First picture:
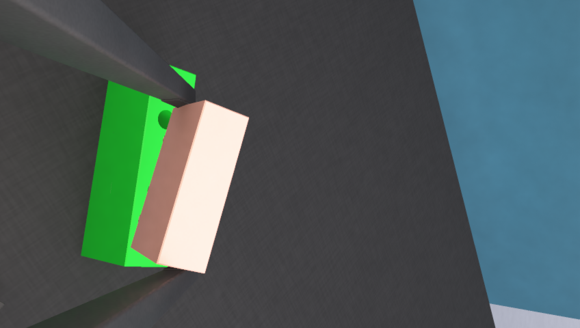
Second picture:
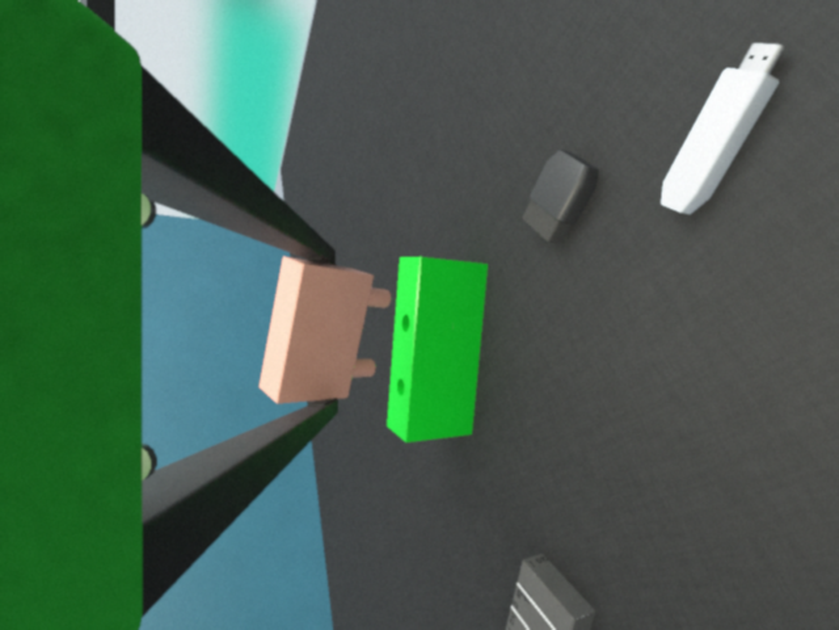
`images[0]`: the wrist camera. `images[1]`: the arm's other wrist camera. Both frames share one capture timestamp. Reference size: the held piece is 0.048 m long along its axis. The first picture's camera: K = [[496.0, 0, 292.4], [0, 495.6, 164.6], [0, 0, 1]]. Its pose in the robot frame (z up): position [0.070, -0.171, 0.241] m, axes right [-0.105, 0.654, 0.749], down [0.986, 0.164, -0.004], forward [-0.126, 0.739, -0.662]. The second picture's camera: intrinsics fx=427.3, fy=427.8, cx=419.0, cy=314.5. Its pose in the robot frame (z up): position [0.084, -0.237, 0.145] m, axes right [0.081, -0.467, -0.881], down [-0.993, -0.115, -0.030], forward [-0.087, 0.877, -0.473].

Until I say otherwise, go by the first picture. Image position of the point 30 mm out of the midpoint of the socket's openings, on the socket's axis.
(203, 154)
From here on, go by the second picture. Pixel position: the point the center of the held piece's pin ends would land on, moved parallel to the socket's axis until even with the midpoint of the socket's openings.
(415, 334)
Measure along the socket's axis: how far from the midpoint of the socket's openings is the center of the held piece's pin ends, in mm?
19.4 mm
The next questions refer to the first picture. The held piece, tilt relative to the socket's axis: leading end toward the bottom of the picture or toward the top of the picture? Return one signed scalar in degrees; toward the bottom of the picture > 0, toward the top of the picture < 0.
-1
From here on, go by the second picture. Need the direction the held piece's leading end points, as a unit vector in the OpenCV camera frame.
[0.71, 0.07, 0.70]
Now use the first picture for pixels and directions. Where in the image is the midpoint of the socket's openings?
(161, 155)
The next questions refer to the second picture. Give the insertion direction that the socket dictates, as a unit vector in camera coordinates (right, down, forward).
[0.88, 0.03, 0.47]
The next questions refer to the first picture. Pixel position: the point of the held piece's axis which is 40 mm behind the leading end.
(196, 185)
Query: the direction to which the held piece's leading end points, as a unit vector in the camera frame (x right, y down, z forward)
[-0.53, -0.02, 0.85]
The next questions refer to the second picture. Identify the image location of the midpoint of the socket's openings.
(403, 355)
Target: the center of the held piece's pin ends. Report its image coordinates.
(378, 333)
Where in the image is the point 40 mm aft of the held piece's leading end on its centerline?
(299, 330)
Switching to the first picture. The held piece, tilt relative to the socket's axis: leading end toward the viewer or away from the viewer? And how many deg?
Away, 17 degrees
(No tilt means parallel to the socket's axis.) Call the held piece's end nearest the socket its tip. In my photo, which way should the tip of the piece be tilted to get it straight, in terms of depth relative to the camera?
Toward the camera
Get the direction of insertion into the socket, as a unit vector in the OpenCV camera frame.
[-0.75, 0.00, 0.66]
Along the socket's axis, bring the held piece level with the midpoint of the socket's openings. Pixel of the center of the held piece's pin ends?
(134, 179)
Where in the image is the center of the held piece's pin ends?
(160, 180)
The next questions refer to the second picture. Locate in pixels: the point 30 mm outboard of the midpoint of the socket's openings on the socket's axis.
(346, 356)
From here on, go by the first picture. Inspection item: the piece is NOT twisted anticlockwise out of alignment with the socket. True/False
True
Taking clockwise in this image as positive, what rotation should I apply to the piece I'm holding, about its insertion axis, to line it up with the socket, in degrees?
-7°
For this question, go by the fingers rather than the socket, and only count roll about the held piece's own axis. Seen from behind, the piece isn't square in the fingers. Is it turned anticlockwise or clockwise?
clockwise
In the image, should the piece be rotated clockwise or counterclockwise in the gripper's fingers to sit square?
counterclockwise
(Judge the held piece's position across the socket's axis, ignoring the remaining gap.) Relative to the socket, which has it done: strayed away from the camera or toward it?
toward
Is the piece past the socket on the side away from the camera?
No
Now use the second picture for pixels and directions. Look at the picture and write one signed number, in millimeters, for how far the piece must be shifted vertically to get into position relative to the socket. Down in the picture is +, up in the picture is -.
+10.5 mm
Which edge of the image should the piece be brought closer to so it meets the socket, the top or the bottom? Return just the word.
bottom
